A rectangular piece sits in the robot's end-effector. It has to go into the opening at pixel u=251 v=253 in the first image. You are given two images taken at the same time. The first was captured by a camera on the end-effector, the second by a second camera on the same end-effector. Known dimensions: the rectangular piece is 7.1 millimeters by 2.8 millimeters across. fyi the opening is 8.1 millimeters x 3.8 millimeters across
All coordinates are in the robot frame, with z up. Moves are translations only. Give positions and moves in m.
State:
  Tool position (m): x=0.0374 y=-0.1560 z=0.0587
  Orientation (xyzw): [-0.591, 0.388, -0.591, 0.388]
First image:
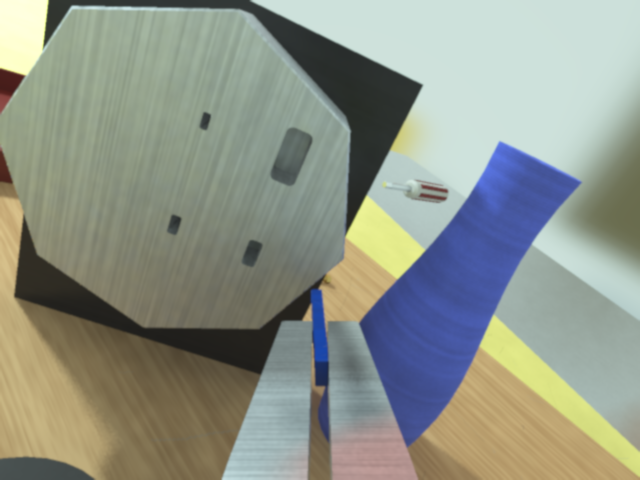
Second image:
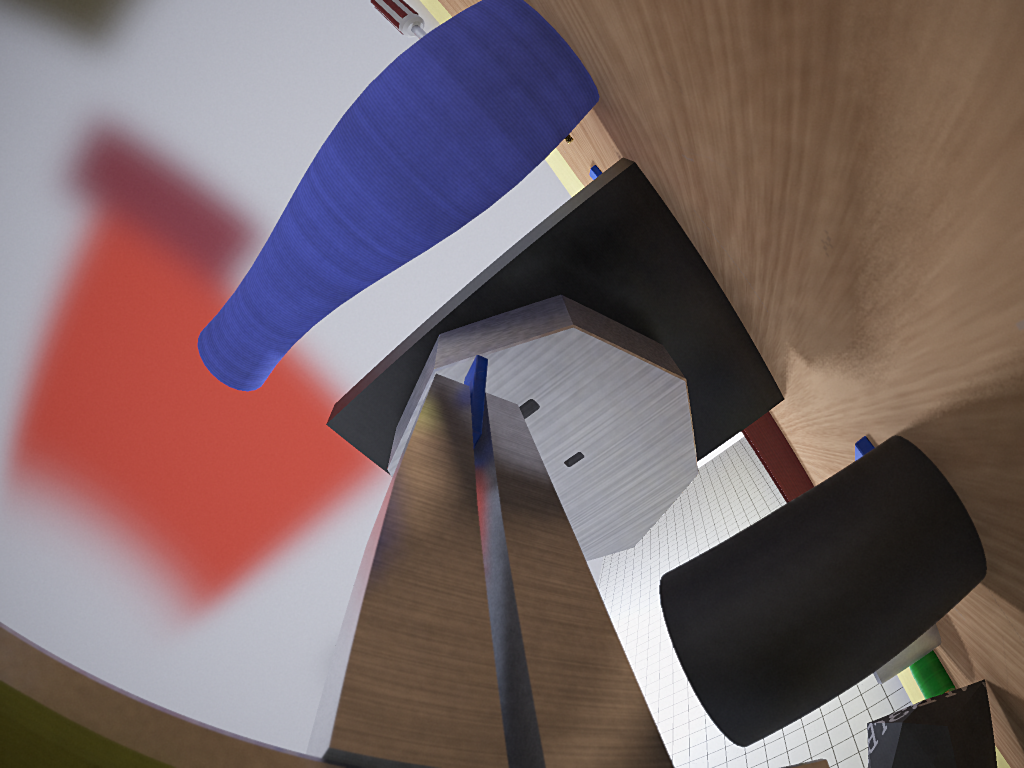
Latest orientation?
[-0.591, 0.388, -0.591, 0.388]

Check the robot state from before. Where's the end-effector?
x=0.0374 y=-0.1560 z=0.0587
